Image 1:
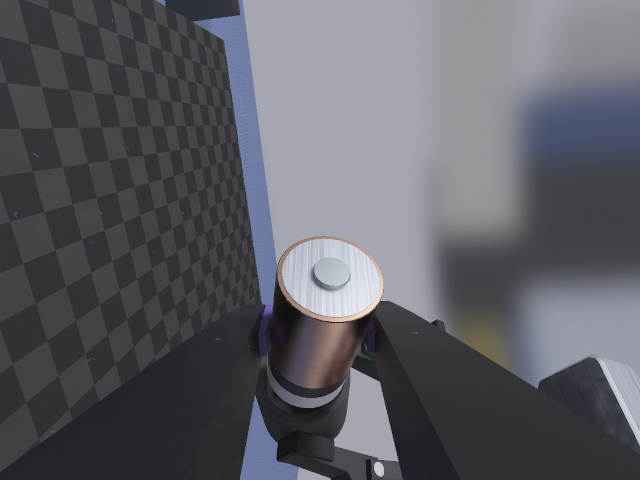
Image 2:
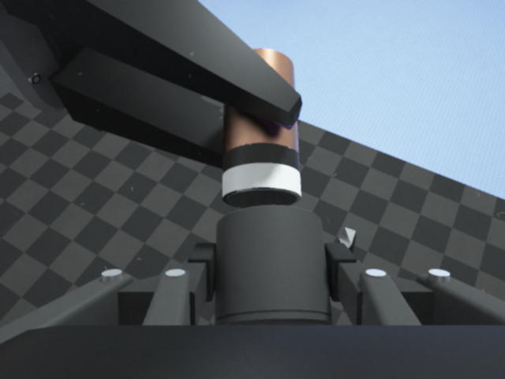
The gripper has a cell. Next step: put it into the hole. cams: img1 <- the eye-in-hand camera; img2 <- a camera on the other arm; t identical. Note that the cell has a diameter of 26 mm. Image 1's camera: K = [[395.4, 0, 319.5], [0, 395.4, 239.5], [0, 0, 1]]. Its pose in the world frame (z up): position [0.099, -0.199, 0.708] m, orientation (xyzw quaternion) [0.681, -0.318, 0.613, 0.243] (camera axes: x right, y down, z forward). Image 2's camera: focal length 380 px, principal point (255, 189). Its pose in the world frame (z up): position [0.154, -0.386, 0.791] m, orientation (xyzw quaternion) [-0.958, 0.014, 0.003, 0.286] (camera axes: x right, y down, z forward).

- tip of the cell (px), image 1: (306, 368)
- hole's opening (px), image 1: (301, 372)
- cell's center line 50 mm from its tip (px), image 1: (331, 274)
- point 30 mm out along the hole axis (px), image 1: (297, 327)
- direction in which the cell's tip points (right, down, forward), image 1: [-0.14, 0.68, 0.72]
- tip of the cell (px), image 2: (261, 200)
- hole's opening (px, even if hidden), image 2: (268, 225)
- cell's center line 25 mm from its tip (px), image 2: (260, 131)
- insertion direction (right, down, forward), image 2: [0.03, 0.90, -0.44]
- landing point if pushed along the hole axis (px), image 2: (262, 223)
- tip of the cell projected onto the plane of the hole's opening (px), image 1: (307, 378)
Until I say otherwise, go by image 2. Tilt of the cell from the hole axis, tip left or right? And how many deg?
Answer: left, 1°
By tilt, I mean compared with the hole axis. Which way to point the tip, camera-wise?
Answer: Toward the camera.
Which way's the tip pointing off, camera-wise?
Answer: Away from the camera.
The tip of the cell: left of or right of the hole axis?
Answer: left
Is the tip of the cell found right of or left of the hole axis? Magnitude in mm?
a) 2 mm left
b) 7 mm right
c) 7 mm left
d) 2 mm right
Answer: a
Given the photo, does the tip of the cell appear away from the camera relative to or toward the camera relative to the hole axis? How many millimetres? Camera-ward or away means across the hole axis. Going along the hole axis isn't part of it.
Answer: toward, 2 mm
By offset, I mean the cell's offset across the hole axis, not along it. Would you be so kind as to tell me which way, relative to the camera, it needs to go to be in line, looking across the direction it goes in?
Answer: Away from the camera
